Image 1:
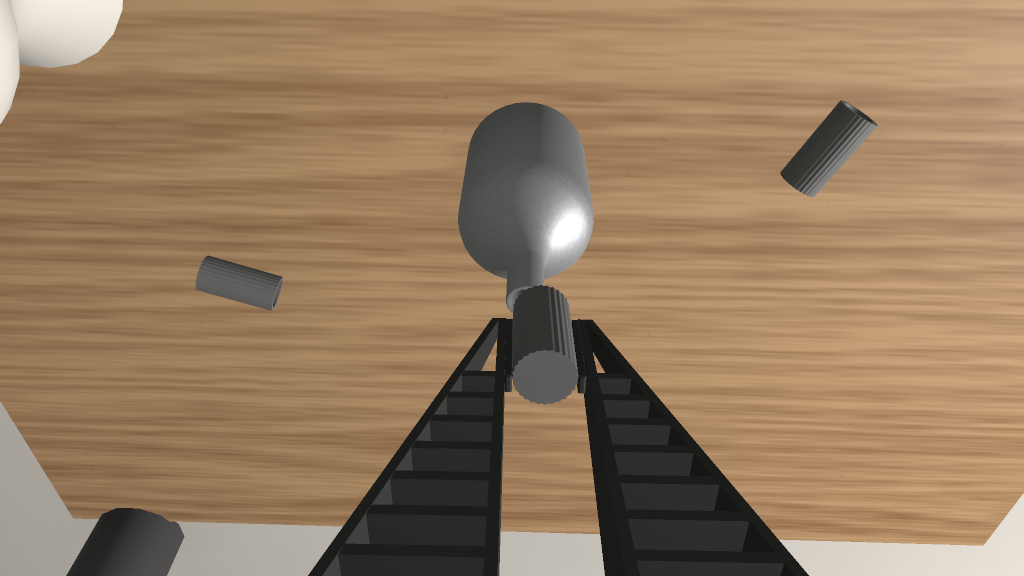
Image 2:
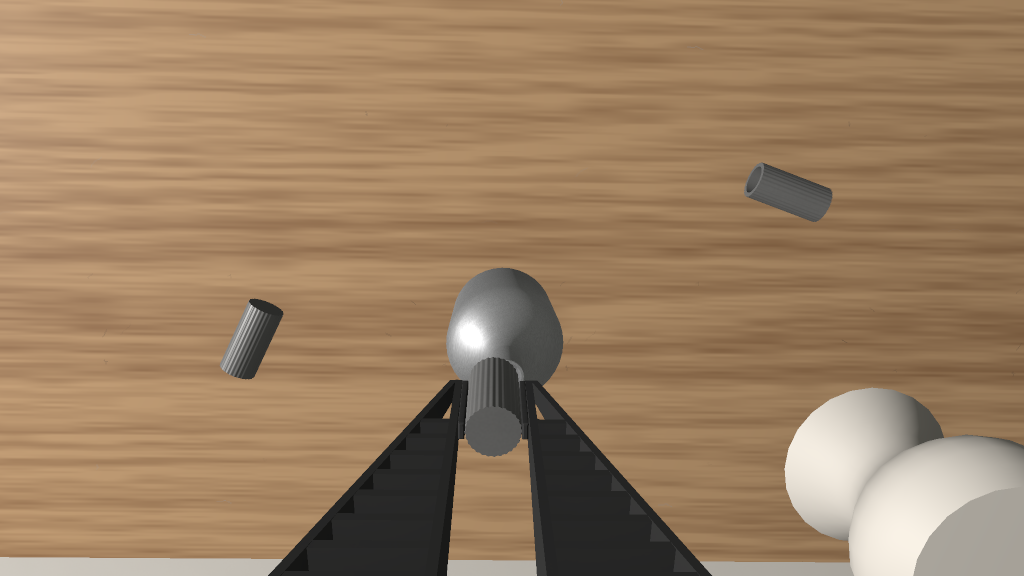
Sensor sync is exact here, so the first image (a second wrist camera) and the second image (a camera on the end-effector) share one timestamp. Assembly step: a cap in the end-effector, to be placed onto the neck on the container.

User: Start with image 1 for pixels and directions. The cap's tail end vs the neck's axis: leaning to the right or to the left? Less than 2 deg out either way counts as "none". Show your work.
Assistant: Leading end at [541, 310]
30 mm back along its center line: [545, 374]
If it were straight, that would be at [543, 389]
The difference has a component of 1.6 px to the right
At about 4.32 px/mm, that's 1.6 / 4.32 = 0.4 mm
Its tail end leans asin(0.4 / 30) = 1° that way, so its leading end points to the left
So: none
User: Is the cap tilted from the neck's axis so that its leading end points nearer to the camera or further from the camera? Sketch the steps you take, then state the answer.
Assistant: If it were straight, the cap would be seen about 38° from end-on
It's seen about 30° from end-on
Its tail end leans 38 - 30 = 8° nearer to the camera, so its leading end points further from the camera
So: further
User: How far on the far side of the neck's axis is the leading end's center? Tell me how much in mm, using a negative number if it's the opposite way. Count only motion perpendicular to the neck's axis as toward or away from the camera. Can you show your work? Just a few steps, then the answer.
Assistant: Image 1: leading end at [541, 310], neck at [525, 302]
Image 2: leading end at [493, 379], neck at [507, 376]
Let g be the gap along the axis, d the offset away from image 1's camera, and s the offset to the right in image 1
s ≈ 4.3 mm
In image 1 it looks 2.1 mm out along the axis: 0.61 g + 0.79 d - 0.01 s = 2.1
In image 2 it looks 0.5 mm out along the axis: 0.3 g - 0.95 d - 0.05 s = 0.5
Solving: g = 3.2 mm, d = 0.3 mm
So: 0.3
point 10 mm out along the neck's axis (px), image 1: [525, 325]
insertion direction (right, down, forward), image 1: [0.02, -0.60, 0.80]
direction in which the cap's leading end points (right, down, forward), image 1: [0.02, -0.47, 0.88]
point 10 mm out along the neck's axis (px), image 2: [508, 386]
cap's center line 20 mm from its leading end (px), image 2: [493, 411]
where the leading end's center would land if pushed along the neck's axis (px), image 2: [493, 376]
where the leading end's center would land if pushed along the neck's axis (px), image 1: [541, 302]
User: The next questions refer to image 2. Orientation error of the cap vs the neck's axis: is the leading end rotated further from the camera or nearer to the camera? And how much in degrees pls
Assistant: nearer, 9 deg
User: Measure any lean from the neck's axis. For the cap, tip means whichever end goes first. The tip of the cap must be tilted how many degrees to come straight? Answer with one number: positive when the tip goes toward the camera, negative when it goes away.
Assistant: -9°
